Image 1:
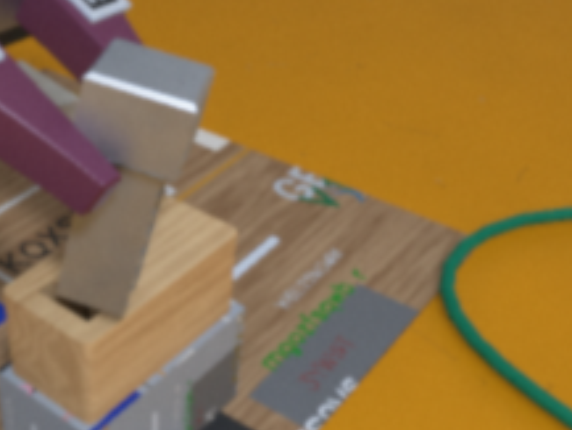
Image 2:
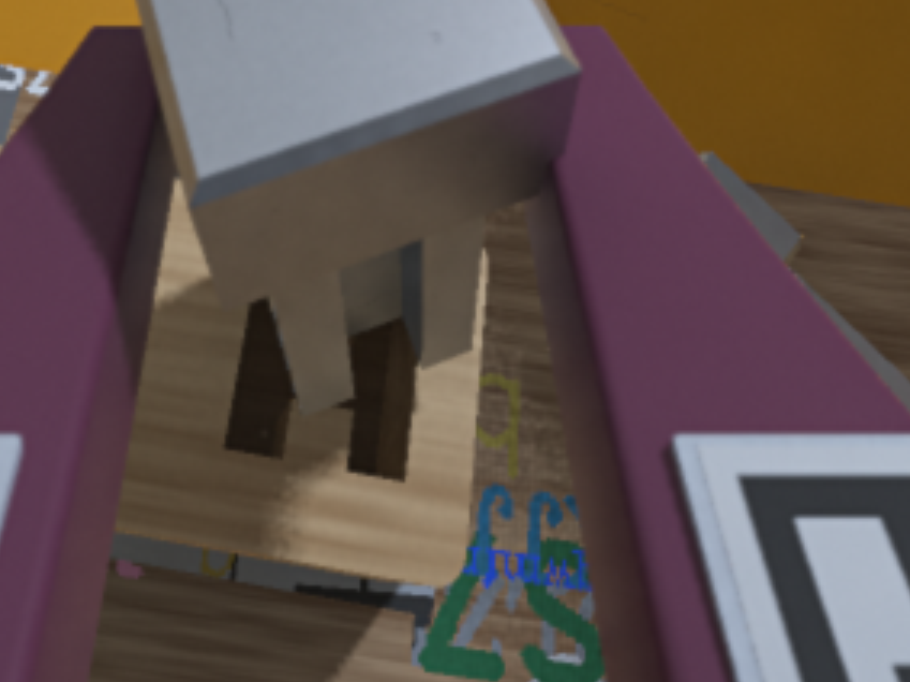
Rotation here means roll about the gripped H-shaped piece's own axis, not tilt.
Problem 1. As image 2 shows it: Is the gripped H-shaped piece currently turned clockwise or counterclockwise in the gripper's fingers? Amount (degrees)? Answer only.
Counterclockwise, 19°

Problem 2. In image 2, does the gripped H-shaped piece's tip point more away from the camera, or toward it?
Away

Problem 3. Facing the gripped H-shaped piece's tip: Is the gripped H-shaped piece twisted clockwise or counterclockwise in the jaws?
Clockwise

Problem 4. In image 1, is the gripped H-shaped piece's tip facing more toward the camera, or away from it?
Away
